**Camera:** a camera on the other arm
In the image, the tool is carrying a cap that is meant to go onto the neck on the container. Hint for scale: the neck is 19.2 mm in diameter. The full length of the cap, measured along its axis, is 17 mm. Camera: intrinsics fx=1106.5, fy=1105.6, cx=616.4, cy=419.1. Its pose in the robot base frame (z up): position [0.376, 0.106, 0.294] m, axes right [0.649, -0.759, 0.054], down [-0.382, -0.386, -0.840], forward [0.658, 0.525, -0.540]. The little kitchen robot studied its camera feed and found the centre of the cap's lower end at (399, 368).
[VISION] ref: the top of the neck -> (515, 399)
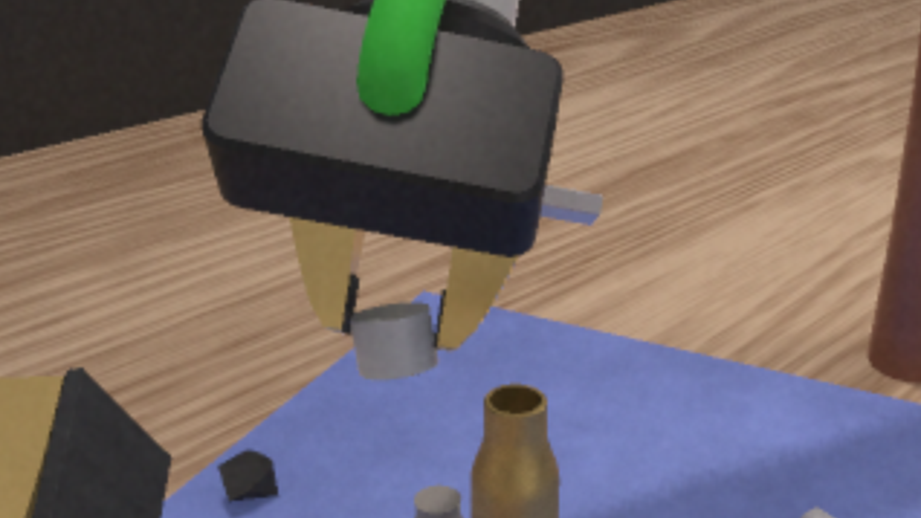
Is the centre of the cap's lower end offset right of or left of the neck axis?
left
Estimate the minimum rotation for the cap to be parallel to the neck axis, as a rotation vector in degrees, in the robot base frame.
[16, -4, 0]
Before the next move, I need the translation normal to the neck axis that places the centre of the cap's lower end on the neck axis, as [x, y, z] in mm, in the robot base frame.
[23.0, -25.5, 0.0]
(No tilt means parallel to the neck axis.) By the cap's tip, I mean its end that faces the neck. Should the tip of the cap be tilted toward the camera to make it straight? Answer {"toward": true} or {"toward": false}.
{"toward": false}
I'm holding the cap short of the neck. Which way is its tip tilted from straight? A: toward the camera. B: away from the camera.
A
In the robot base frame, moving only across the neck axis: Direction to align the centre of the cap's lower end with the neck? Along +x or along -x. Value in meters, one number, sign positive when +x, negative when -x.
0.023
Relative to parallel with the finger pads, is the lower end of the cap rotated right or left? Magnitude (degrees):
17 degrees right
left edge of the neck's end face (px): (483, 400)
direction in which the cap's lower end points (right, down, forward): [0.11, 0.94, 0.32]
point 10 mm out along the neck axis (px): (515, 370)
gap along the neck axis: 0.010 m
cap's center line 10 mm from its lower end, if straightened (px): (397, 338)
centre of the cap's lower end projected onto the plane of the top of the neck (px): (401, 395)
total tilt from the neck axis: 17 degrees
